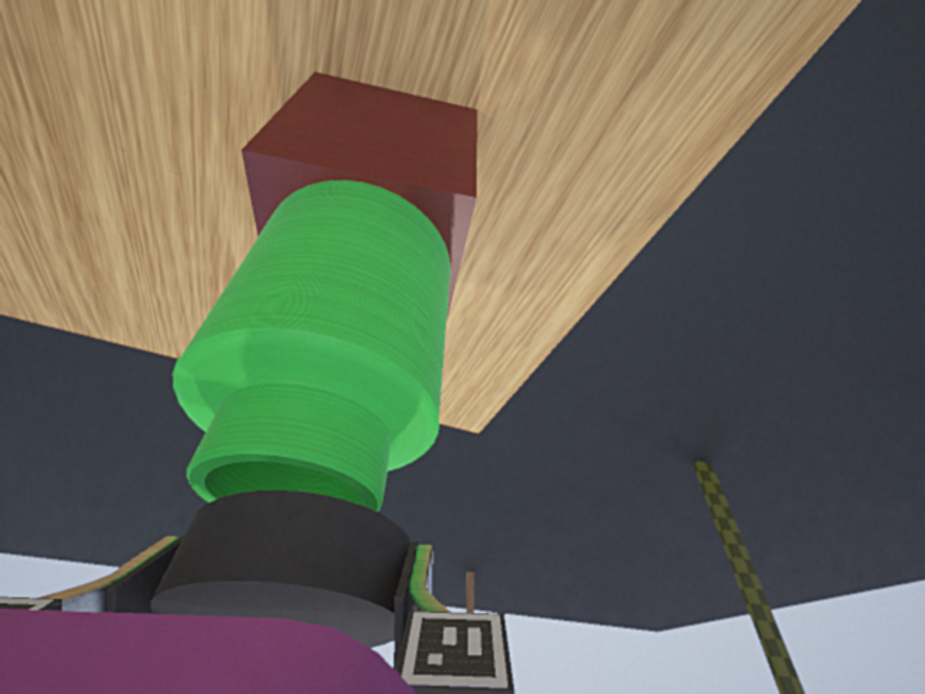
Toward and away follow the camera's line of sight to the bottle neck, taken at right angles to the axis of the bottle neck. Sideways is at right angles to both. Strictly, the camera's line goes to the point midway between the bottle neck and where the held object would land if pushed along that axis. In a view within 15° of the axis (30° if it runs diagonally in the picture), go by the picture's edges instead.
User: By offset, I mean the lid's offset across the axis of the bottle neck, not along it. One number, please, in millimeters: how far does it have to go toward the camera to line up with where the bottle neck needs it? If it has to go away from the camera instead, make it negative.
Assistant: +2.3 mm
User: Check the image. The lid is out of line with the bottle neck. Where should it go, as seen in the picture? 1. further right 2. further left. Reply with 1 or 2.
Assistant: 2
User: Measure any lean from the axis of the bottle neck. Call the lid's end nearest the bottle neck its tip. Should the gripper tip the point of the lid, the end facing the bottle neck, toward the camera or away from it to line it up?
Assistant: Toward the camera
